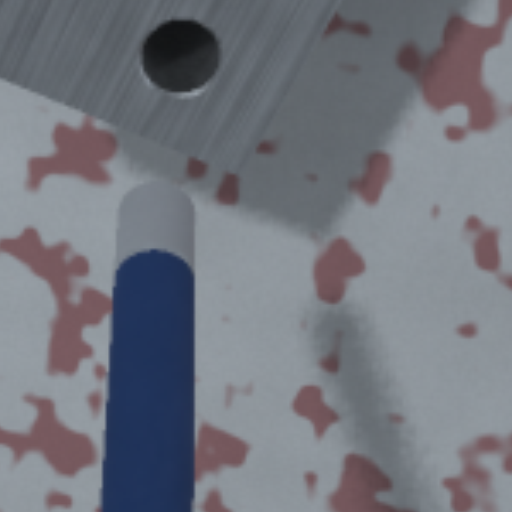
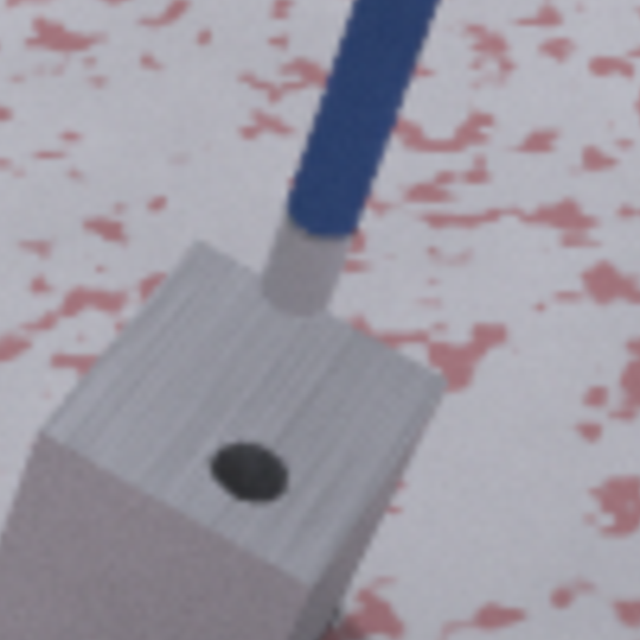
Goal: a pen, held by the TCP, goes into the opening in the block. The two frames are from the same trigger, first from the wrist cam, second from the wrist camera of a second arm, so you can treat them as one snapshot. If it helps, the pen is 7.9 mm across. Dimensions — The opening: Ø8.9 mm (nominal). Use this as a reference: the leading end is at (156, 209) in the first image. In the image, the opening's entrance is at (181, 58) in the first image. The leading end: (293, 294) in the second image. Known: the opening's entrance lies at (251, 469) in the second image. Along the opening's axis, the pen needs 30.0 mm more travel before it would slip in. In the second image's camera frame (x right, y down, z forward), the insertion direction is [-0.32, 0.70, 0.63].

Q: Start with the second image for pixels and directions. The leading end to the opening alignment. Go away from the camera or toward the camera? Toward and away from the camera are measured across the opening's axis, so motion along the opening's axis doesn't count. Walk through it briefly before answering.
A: The second image: leading end at (293, 294), opening at (251, 469)
The first image: leading end at (156, 209), opening at (181, 58)
Let g be the gap along the axis, d the offset away from the second image's camera, and s the offset to the right in the second image
s ≈ -3.3 mm
In the second image it looks 18.7 mm out along the axis: 0.69 g + 0.73 d + 0.01 s = 18.7
In the first image it looks 14.5 mm out along the axis: 0.45 g - 0.83 d + 0.34 s = 14.5
Solving: g = 29.9 mm, d = -2.6 mm
=> Away
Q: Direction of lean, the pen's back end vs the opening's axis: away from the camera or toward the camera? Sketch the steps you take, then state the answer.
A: If it were straight, the pen would be seen about 47° from end-on
It's seen about 44° from end-on
Its back end leans 47 - 44 = 3° toward the camera, so its leading end points away from the camera
=> Toward
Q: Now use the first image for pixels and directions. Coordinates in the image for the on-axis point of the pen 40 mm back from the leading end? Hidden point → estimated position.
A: (148, 461)
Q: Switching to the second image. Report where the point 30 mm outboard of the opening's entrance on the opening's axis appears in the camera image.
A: (328, 291)
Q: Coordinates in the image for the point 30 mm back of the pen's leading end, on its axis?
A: (363, 95)
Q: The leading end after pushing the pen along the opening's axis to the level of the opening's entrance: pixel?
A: (217, 473)
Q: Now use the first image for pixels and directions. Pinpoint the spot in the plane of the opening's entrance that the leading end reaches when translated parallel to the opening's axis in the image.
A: (146, 71)
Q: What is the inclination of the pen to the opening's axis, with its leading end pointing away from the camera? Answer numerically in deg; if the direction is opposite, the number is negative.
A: -1
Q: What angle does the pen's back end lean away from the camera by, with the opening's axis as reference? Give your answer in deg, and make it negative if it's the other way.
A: 1
